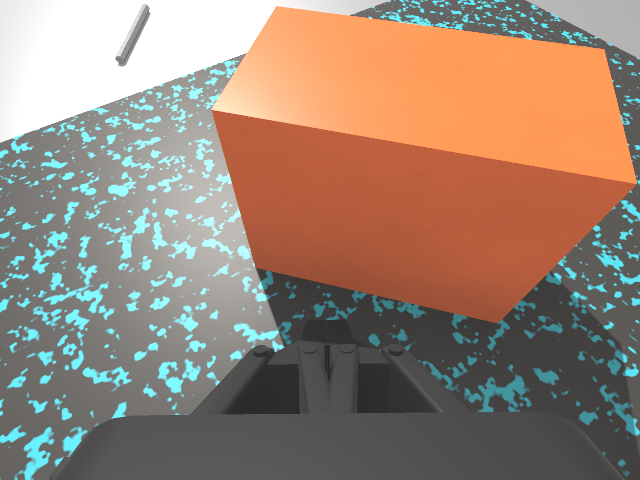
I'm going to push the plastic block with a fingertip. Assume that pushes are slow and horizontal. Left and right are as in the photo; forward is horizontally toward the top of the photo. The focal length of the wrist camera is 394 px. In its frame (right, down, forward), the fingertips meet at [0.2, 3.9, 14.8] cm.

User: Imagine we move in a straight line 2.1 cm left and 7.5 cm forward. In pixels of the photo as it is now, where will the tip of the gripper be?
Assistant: [281, 191]

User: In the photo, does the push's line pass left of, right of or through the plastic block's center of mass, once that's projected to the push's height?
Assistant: Left of it

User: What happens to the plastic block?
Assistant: It slides, and turns clockwise by about 30° (seen from above).
